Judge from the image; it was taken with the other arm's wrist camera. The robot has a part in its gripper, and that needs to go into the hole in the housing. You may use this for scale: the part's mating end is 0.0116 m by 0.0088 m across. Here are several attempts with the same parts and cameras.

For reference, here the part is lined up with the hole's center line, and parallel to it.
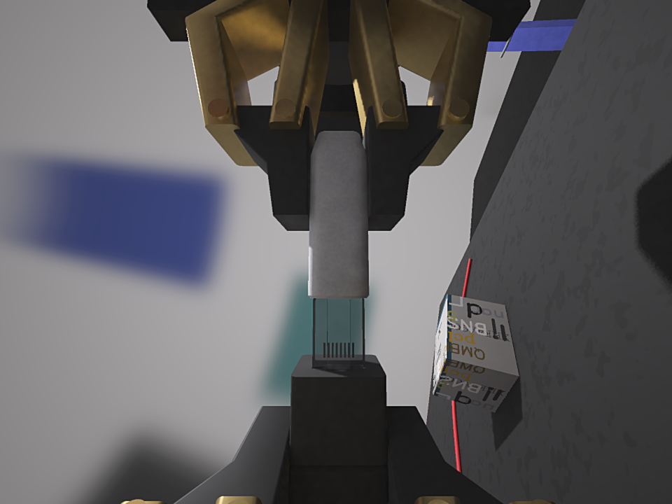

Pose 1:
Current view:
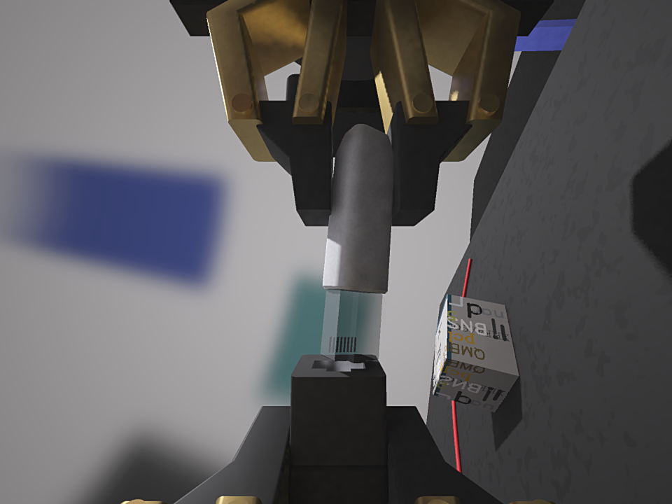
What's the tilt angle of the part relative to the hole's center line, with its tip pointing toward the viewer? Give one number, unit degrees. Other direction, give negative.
2
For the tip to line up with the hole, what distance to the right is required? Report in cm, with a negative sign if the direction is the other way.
-0.24
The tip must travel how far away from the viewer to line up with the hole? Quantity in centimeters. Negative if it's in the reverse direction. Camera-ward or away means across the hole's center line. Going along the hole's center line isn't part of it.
0.11
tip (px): [349, 357]
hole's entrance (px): [338, 364]
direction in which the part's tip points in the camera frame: [-0.09, 0.98, -0.17]

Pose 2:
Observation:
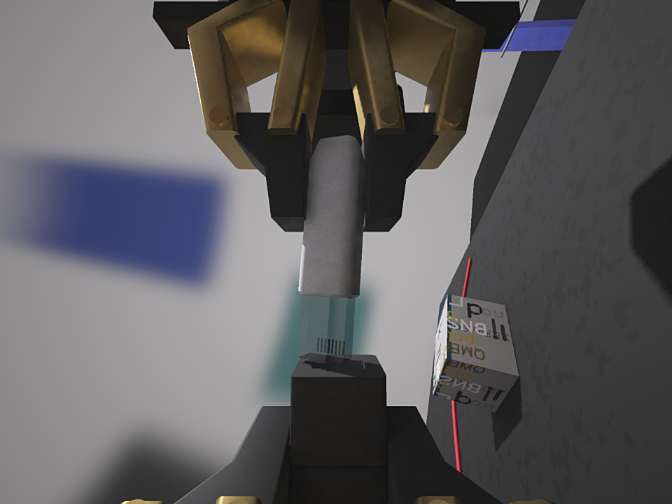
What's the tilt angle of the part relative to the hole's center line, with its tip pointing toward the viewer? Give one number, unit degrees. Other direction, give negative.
0
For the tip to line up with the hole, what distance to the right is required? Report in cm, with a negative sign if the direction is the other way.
0.33
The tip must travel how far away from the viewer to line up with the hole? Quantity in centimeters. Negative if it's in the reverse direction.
-0.32
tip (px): [324, 358]
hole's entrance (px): [338, 364]
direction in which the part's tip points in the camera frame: [-0.07, 0.99, -0.13]

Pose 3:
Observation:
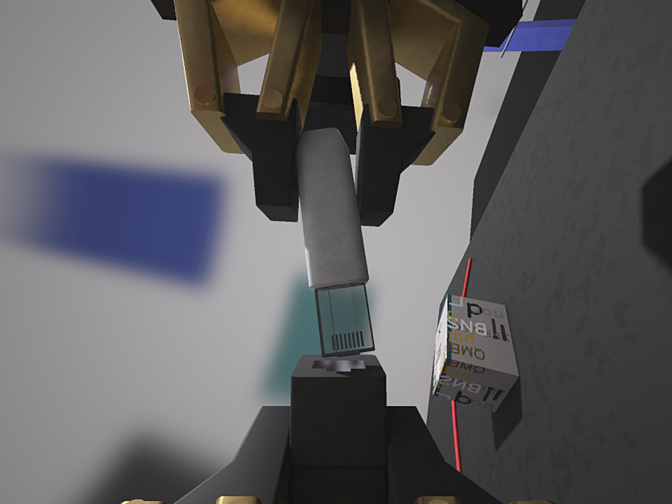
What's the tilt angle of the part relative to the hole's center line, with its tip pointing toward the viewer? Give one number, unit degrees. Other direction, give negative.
5
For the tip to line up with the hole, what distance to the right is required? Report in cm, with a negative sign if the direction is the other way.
-0.23
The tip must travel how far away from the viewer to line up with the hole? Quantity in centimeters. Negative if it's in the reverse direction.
0.15
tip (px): [348, 352]
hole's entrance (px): [338, 364]
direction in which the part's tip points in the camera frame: [0.13, 0.97, -0.22]

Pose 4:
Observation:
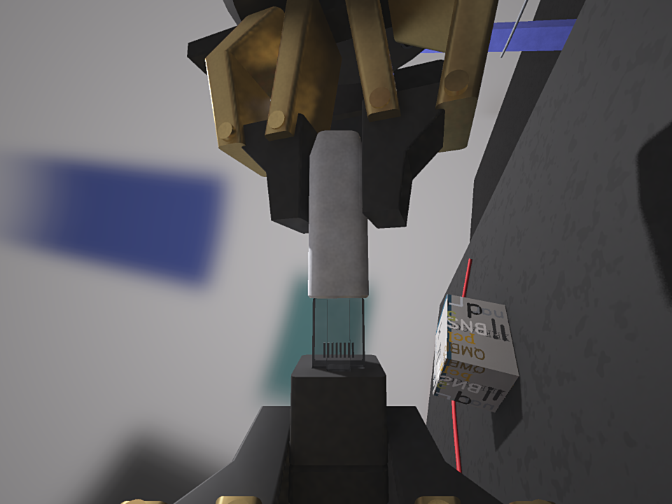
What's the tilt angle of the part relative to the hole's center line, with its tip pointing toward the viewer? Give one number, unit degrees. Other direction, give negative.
0
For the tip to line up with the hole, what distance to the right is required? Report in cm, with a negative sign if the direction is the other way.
0.00
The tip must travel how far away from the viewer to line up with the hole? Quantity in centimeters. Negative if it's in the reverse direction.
0.01
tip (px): [338, 363]
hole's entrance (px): [338, 364]
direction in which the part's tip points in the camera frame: [0.00, 0.99, -0.13]

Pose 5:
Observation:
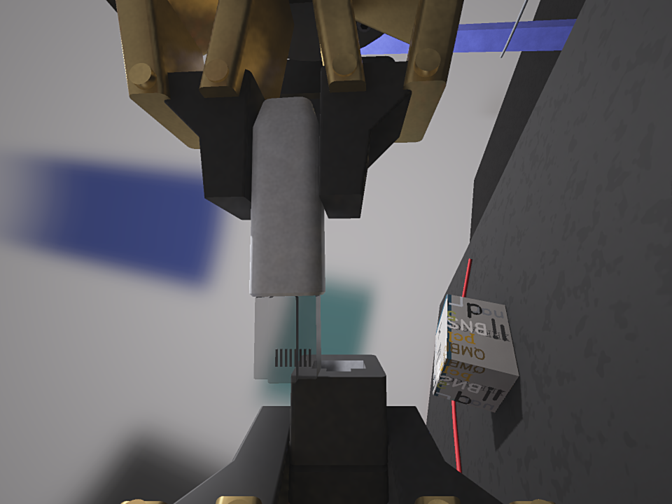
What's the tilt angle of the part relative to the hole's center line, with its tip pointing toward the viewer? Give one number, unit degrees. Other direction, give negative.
0
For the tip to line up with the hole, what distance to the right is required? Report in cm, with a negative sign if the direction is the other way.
1.03
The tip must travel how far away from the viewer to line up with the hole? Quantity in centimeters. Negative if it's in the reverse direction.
1.00
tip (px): [289, 374]
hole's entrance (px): [338, 364]
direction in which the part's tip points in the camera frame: [0.02, 0.99, -0.13]

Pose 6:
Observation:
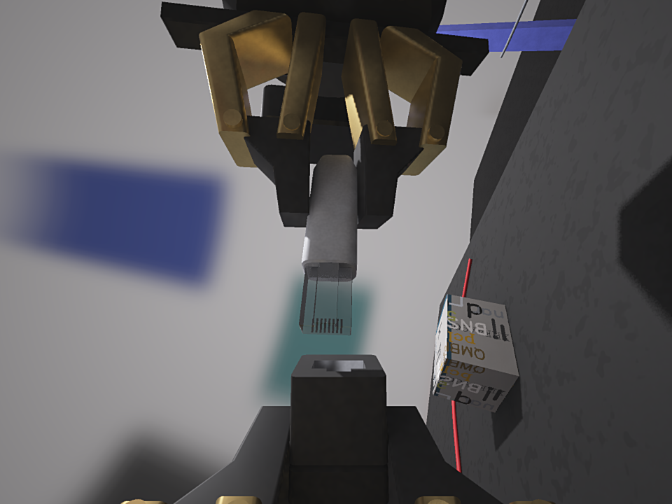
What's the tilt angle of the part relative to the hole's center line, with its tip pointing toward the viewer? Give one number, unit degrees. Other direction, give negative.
24
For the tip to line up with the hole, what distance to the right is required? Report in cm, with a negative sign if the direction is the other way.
0.30
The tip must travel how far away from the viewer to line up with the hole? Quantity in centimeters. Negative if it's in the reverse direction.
0.15
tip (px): [325, 331]
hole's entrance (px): [338, 364]
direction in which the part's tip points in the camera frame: [-0.04, 0.85, -0.52]

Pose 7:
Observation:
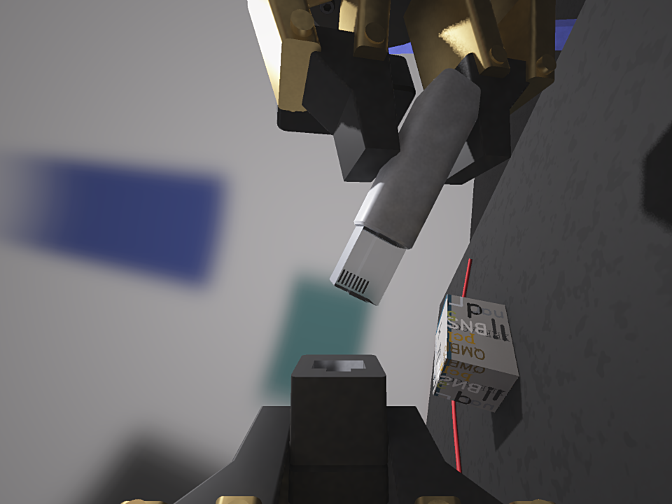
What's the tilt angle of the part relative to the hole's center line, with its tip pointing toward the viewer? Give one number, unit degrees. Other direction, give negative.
-7
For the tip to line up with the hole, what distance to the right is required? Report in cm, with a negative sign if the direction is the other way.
-0.33
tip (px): [352, 292]
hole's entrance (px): [338, 364]
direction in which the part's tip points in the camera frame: [-0.45, 0.89, 0.00]
